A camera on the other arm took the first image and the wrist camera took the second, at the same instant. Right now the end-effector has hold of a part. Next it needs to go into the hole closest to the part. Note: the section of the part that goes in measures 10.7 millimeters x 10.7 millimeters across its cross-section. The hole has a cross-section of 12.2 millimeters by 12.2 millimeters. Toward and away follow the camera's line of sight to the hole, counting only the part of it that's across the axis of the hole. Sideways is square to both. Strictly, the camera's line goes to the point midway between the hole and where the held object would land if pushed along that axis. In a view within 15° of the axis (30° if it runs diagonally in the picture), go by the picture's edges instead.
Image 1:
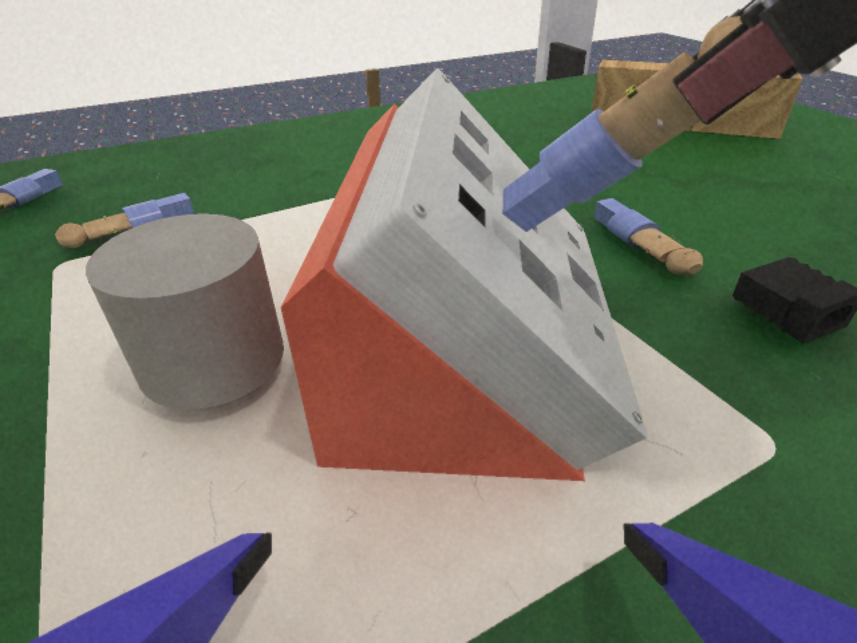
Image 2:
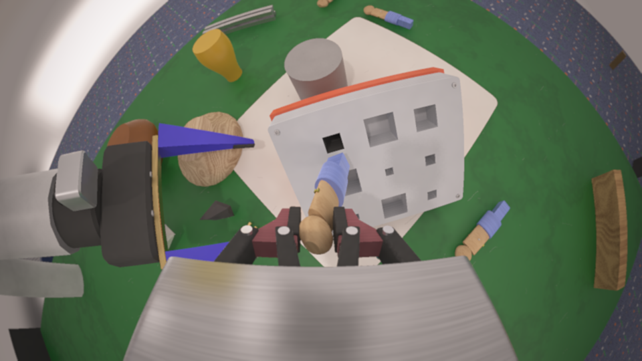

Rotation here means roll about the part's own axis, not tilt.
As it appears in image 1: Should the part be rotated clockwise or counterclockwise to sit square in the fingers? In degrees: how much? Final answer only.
clockwise, 30°
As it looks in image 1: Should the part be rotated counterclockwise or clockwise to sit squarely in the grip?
clockwise
